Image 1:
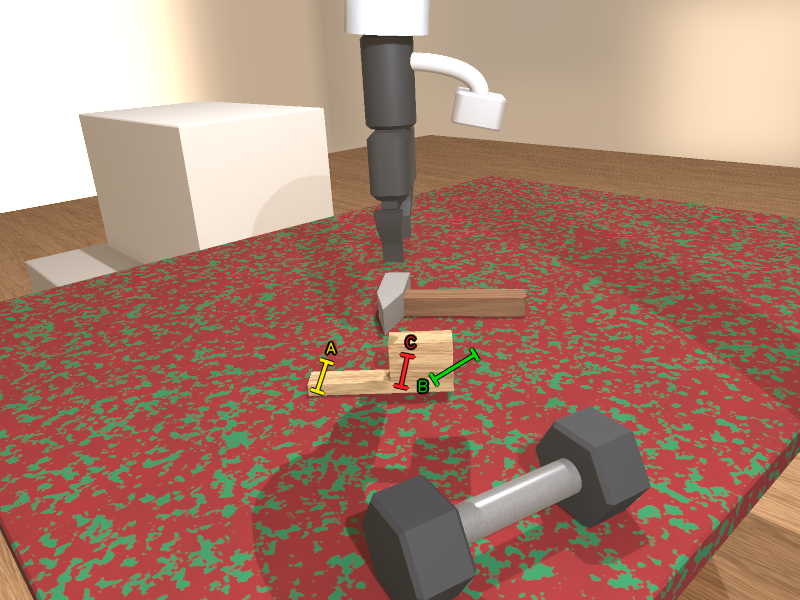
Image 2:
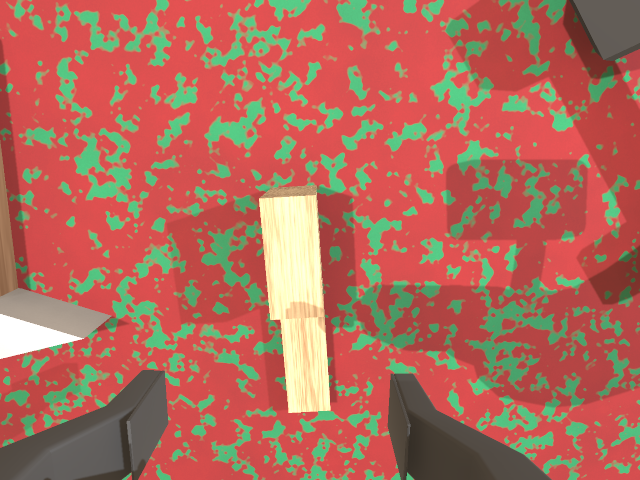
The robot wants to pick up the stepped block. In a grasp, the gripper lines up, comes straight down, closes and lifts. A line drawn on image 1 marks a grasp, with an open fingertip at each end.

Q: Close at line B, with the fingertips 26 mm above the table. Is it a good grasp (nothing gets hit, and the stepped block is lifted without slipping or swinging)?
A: No.
